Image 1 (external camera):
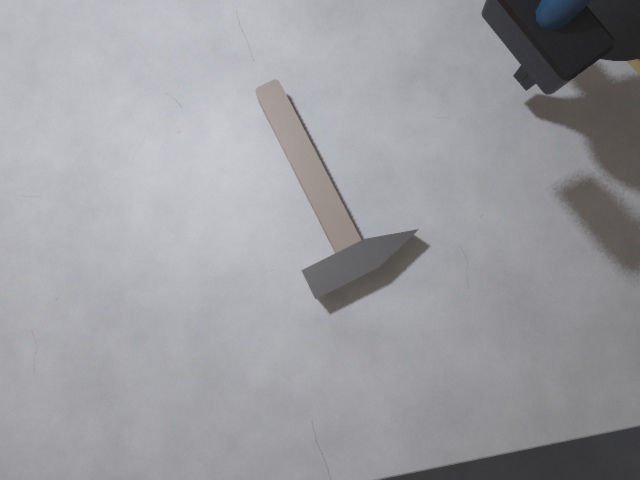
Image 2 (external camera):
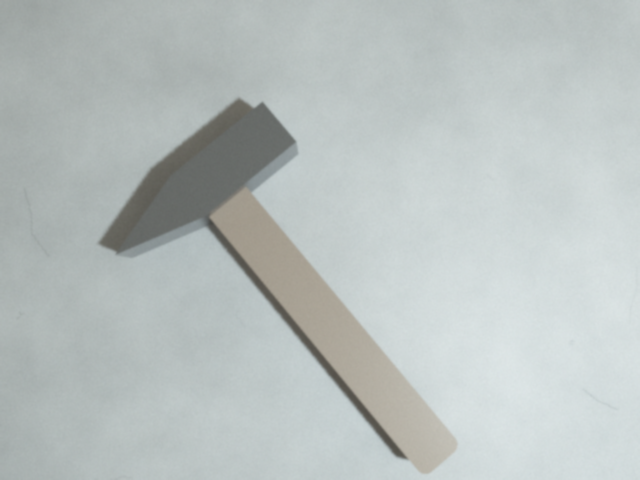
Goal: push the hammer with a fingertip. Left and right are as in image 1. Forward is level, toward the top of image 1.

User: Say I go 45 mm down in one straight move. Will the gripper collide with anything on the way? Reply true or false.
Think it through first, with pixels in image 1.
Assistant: Path of the gripper's tip: (526, 78) to (499, 105)
Height above the table: 31 mm to -13 mm
After 31 mm, a finger hits the table at (500, 102).
Answer: true
